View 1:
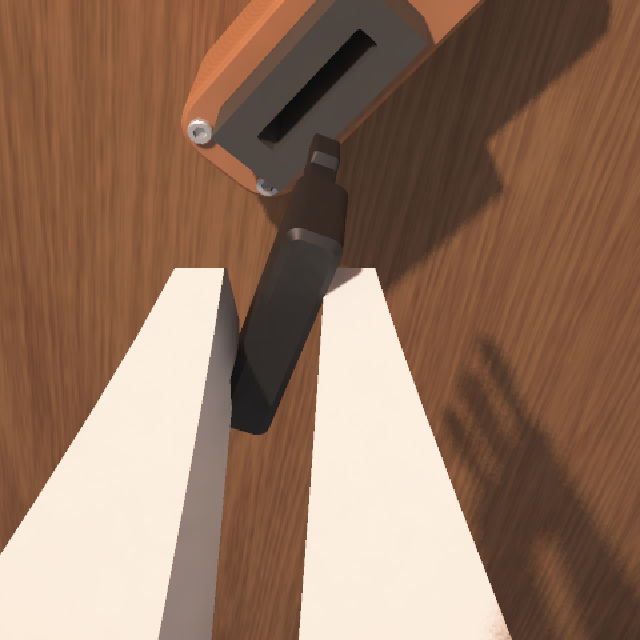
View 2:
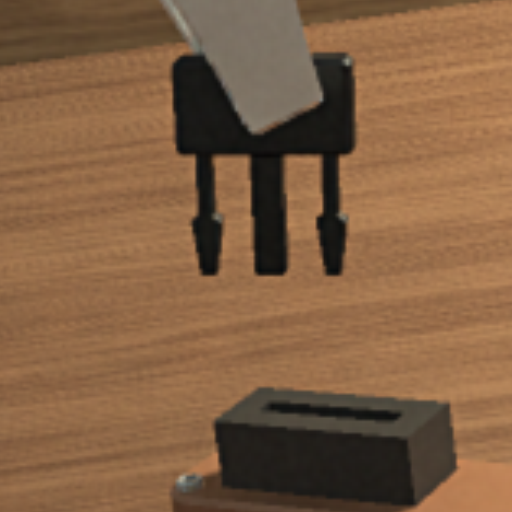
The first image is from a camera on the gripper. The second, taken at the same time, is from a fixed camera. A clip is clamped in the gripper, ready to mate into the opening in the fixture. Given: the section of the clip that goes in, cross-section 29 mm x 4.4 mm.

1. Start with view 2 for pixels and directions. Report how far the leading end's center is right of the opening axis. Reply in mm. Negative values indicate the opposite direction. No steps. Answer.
-7.3

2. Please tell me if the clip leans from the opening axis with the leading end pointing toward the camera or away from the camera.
toward

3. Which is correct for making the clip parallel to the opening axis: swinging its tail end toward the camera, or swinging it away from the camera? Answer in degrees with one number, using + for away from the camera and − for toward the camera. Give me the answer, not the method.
-2

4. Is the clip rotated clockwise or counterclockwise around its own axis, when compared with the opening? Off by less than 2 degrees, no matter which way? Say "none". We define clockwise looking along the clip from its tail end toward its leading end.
counterclockwise

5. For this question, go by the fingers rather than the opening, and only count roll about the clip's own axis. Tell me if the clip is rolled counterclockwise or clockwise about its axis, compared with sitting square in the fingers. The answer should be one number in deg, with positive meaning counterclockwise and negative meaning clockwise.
-22
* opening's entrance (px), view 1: (315, 93)
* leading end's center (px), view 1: (301, 206)
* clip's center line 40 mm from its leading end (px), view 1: (275, 341)
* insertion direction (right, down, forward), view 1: [-0.01, -0.63, 0.78]
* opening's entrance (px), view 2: (330, 411)
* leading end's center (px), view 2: (272, 272)
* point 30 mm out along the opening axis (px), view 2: (310, 259)
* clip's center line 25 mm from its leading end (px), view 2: (266, 140)
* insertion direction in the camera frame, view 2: [0.11, 0.96, 0.25]
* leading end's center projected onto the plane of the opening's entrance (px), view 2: (292, 417)
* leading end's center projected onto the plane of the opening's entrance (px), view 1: (311, 129)
